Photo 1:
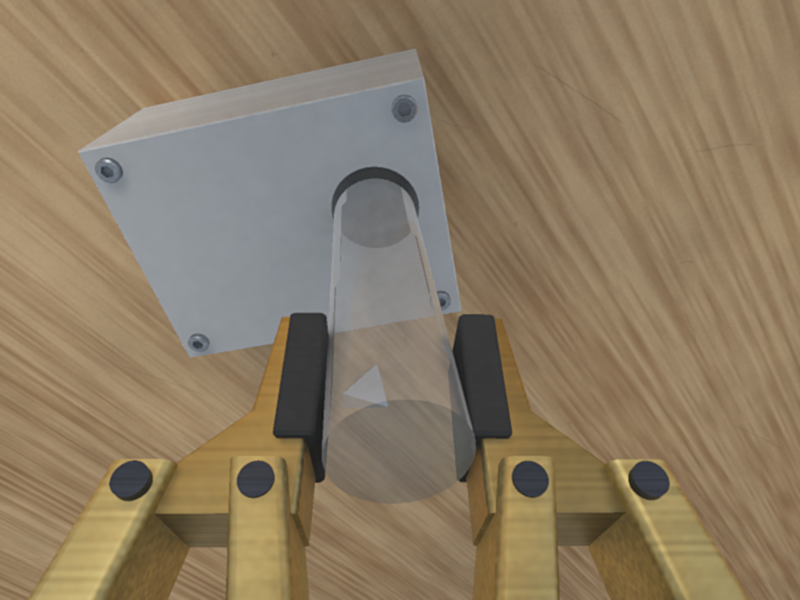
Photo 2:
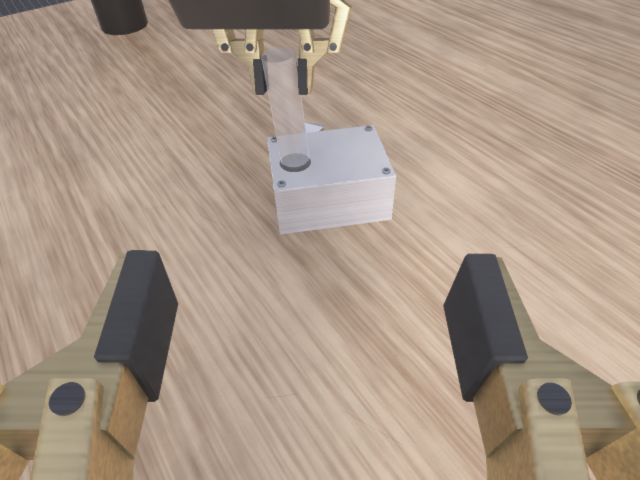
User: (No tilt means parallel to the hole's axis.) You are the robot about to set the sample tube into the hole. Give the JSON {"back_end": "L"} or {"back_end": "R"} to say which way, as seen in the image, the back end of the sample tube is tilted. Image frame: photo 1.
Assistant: {"back_end": "R"}
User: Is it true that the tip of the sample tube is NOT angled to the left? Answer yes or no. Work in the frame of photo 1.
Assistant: no
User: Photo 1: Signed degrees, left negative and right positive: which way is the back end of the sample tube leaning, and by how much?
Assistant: +4°
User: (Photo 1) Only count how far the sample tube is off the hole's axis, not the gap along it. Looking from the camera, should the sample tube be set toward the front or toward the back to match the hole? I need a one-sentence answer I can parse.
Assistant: It should be set toward the front.
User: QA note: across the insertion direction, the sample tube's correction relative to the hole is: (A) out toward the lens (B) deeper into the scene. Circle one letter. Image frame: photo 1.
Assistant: A
